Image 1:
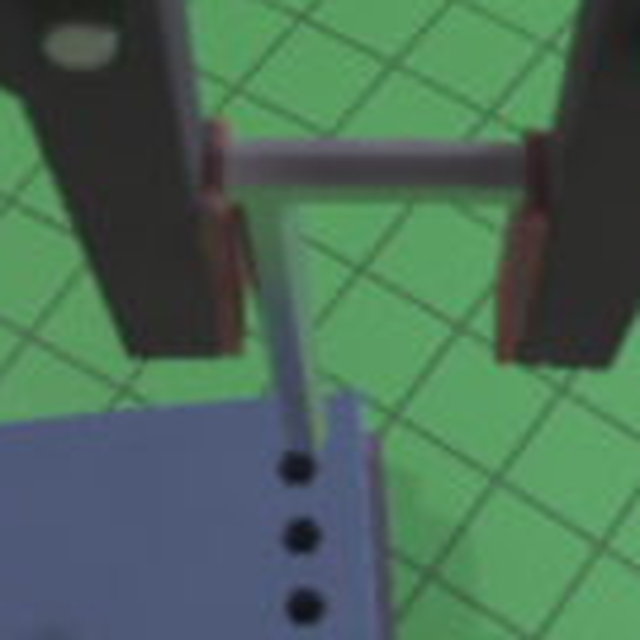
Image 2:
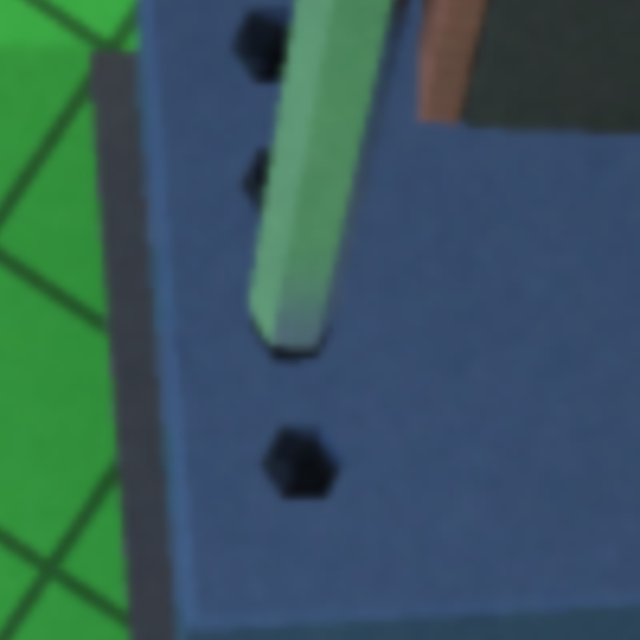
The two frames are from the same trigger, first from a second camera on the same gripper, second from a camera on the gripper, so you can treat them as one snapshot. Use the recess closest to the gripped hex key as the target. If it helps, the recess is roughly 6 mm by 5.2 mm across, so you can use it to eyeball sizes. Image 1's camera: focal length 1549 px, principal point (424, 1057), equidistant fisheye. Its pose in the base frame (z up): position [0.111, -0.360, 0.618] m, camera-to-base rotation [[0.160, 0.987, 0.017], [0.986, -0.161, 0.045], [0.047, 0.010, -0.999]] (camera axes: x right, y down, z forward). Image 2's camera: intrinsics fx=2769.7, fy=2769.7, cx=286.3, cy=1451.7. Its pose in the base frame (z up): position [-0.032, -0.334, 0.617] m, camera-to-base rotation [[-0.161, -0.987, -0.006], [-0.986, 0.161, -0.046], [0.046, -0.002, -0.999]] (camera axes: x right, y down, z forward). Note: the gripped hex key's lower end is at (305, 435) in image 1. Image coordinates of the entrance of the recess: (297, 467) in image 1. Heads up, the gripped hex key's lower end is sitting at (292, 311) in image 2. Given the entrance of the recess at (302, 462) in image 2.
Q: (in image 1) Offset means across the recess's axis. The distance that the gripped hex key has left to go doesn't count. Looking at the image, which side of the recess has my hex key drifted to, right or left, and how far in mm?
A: Right, 1 mm
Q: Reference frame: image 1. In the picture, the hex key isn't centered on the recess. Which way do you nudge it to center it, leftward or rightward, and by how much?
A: Leftward, 1 mm
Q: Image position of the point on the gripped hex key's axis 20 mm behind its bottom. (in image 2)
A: (321, 162)
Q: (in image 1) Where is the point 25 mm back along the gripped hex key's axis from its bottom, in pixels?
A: (291, 350)
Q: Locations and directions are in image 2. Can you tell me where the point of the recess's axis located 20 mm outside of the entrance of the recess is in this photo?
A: (319, 348)
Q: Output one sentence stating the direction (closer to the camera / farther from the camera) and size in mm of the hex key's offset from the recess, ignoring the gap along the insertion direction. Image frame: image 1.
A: The hex key is 3 mm closer to the camera.
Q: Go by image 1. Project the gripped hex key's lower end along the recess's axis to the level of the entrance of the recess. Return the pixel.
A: (308, 488)
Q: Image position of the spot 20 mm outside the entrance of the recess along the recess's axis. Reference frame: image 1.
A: (292, 409)
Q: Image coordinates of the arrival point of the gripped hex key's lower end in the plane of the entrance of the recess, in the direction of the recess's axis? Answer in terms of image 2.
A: (280, 419)
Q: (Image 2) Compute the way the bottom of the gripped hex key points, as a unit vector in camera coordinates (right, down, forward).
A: [-0.08, 0.01, 1.00]
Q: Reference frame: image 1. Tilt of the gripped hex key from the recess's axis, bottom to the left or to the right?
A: right
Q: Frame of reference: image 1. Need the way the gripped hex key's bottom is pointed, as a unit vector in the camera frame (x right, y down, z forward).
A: [-0.01, -0.02, 1.00]
